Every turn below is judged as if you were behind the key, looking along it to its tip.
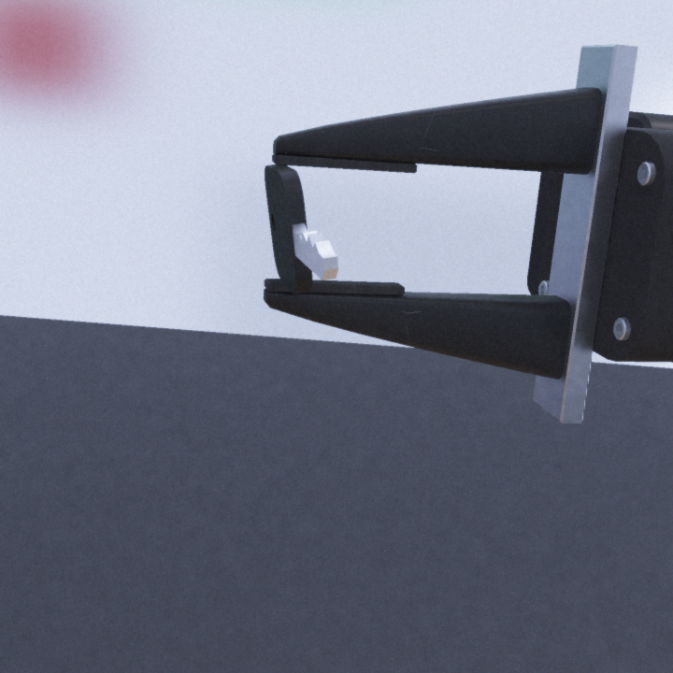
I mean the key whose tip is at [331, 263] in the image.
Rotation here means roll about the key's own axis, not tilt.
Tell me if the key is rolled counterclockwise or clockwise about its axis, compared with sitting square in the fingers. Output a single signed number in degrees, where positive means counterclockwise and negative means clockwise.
-11
